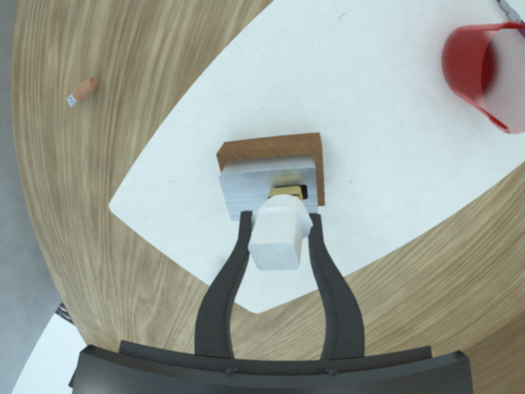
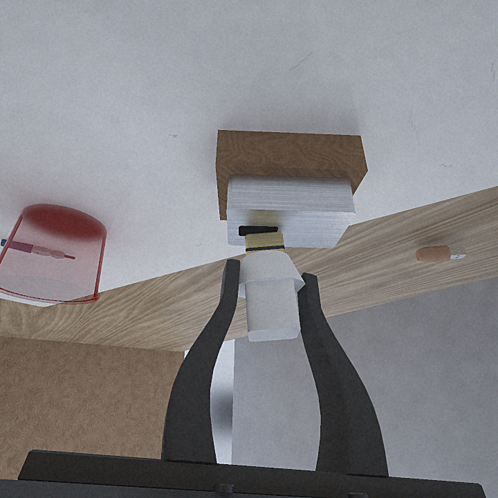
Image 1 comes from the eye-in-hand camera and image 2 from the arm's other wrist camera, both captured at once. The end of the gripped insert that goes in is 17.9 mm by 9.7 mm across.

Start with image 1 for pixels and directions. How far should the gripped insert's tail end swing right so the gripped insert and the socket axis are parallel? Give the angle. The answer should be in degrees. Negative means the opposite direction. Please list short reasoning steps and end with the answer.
Leading end at (286, 193)
30 mm back along its center line: (279, 231)
If it were straight, that would be at (282, 228)
The difference has a component of 3.4 px left
At about 2.06 px/mm, that's 3.4 / 2.06 = 1.7 mm
Its tail end leans asin(1.7 / 30) = 3° that way, so its leading end points right
So: 3
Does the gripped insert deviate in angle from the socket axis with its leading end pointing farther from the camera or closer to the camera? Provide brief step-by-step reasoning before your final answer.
Leading end at (286, 193)
30 mm back along its center line: (279, 231)
If it were straight, that would be at (282, 228)
The difference has a component of 3.6 px farther from the camera
At about 1.53 px/mm, that's 3.6 / 1.53 = 2.4 mm
Its tail end leans asin(2.4 / 30) = 5° that way, so its leading end points closer to the camera
So: closer
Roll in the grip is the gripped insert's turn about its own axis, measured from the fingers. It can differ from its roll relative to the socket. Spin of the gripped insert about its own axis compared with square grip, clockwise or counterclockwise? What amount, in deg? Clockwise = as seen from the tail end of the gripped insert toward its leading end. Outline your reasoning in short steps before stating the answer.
Across its leading end, its midline runs from (272, 195) to (300, 192)
Square in the fingers, that would run from (271, 191) to (301, 195)
So it's rolled about 16° counterclockwise
So: counterclockwise, 16°
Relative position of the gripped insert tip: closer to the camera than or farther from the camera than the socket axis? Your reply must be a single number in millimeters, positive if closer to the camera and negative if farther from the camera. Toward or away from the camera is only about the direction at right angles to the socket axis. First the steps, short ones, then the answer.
Image 1: leading end at (286, 193), socket at (291, 193)
Image 2: leading end at (263, 237), socket at (257, 231)
Let g be the gap along the axis, d the offset away from image 1's camera, and s the offset to the right in image 1
s ≈ -3.1 mm
In image 1 it looks 0.6 mm out along the axis: 0.55 g + 0.83 d + 0.02 s = 0.6
In image 2 it looks 3.1 mm out along the axis: 0.87 g - 0.47 d - 0.12 s = 3.1
Solving: g = 2.6 mm, d = -0.9 mm
So: 0.9
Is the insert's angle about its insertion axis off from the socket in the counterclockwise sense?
Yes.
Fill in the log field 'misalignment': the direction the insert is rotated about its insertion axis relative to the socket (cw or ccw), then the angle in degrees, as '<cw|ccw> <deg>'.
ccw 5
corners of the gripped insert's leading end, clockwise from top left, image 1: (270, 188), (299, 185), (302, 198), (274, 201)
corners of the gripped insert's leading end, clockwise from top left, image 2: (245, 234), (281, 231), (280, 241), (246, 244)
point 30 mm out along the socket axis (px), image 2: (258, 291)
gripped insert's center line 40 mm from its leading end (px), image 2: (272, 319)
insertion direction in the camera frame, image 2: [0.01, -0.90, 0.43]
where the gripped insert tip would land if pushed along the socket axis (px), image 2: (263, 233)
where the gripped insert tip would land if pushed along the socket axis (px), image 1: (286, 191)
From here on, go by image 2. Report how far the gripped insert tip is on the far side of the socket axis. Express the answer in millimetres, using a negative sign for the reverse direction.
1.7
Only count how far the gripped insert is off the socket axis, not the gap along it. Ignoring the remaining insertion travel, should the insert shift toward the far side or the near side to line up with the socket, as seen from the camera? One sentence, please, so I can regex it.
It should shift toward the near side.
